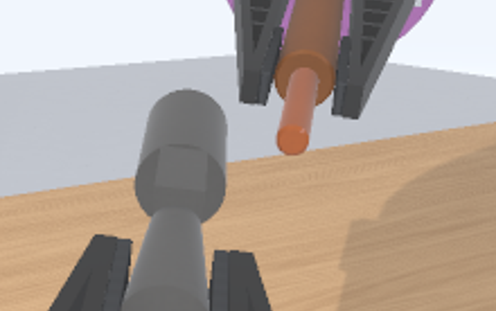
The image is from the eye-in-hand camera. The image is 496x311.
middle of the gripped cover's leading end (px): (187, 127)
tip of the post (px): (292, 141)
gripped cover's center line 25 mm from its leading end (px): (180, 187)
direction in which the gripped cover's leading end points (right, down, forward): [0.09, -0.39, 0.92]
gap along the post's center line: 0.8 mm
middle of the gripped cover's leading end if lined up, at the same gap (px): (291, 143)
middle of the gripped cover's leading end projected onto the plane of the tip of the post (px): (187, 125)
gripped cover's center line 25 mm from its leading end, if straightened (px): (160, 185)
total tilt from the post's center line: 6.3 degrees
